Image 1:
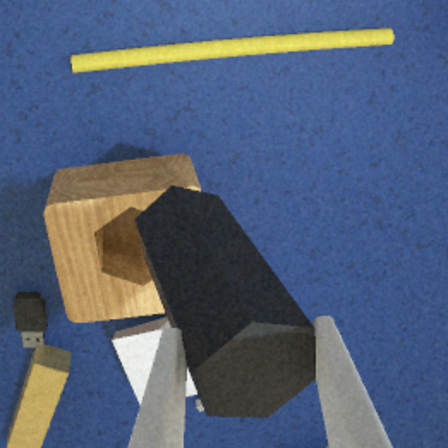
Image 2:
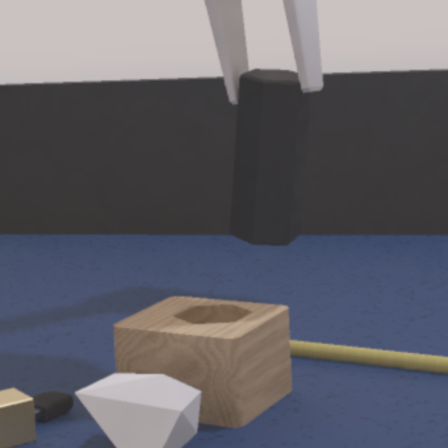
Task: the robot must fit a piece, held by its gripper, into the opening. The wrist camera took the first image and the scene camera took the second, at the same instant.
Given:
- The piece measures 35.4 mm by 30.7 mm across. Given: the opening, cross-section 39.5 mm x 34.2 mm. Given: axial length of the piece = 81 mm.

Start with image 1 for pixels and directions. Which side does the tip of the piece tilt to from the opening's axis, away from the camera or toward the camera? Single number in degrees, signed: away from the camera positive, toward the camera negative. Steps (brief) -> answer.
Tip at [180, 226]
50 mm back along its center line: [223, 307]
If it were straight, that would be at [197, 305]
The difference has a component of 6.9 px away from the camera
At about 2.85 px/mm, that's 6.9 / 2.85 = 2.4 mm
Its rear end leans asin(2.4 / 50) = 3° that way, so its tip points toward the camera
Answer: -3
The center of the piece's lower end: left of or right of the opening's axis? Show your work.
Tip at [180, 226], opening at [137, 247]
Gap along the axis ≈ 34.2 mm
Pushed straight in, it lands at [172, 189]
Its miss has a component of 42.4 px right
Scale that way ≈ 2.38 px/mm
Offset = 42.4 / 2.38 = 17.8 mm
Answer: right
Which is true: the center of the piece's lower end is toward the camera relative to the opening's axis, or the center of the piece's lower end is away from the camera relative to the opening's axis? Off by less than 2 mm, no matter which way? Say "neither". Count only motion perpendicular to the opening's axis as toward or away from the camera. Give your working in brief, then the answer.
Image 1: tip at [180, 226], opening at [137, 247]
Image 2: tip at [265, 236], opening at [212, 313]
Let g be the gap along the axis, d the offset away from image 1's camera, and s the offset to the right in image 1
s ≈ 17.8 mm
In image 1 it looks -6.6 mm out along the axis: 0.48 g + 0.88 d - 0.07 s = -6.6
In image 2 it looks 36.4 mm out along the axis: 0.97 g - 0.22 d - 0.12 s = 36.4
Solving: g = 34.1 mm, d = -24.7 mm
Answer: toward
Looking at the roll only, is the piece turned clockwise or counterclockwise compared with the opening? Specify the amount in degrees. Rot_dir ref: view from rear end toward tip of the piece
counterclockwise, 5 deg
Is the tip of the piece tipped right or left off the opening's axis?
left
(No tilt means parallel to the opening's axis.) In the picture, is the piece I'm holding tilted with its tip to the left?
Yes
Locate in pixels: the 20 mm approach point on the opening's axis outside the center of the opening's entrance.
[138, 271]
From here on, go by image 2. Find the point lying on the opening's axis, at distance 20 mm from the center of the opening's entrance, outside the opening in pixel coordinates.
[210, 273]
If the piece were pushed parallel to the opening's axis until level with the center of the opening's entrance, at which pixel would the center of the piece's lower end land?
[268, 304]
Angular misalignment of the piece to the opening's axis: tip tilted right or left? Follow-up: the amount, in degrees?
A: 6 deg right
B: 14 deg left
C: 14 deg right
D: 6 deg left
D
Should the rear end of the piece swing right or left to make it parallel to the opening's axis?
left
